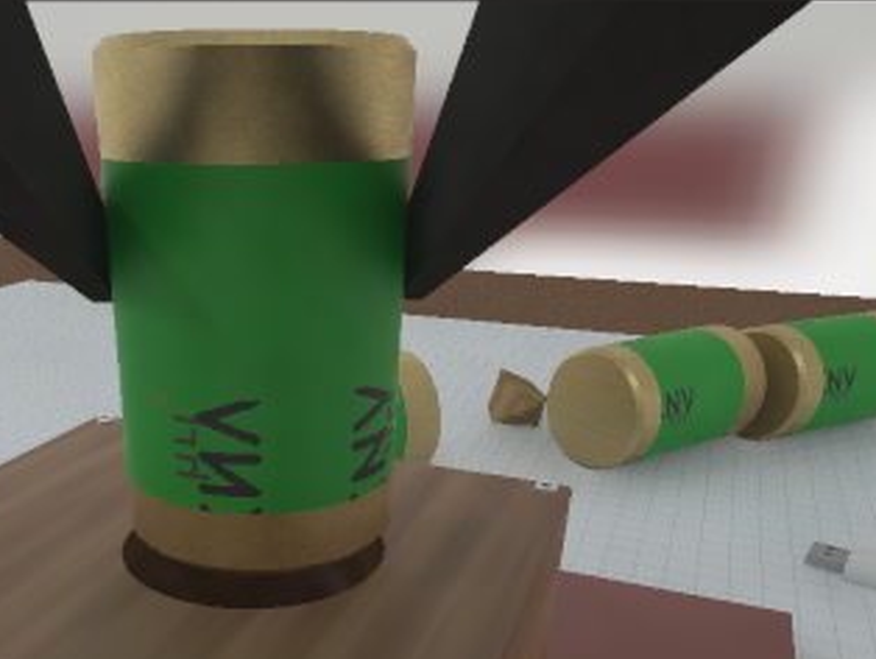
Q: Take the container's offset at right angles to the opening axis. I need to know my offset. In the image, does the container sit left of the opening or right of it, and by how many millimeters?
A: Right of it, 2 mm
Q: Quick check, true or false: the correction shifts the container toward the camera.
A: True
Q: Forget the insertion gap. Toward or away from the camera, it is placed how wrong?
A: Too far away from the camera
